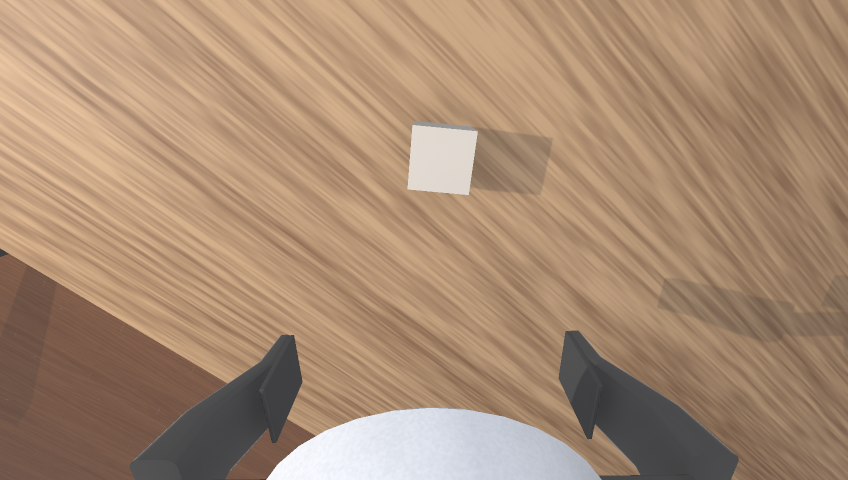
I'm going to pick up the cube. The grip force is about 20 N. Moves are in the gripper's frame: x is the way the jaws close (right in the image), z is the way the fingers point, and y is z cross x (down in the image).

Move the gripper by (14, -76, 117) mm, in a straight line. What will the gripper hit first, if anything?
Nothing

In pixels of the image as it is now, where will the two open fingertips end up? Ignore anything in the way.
(363, 133) and (532, 129)

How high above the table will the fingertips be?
40 mm
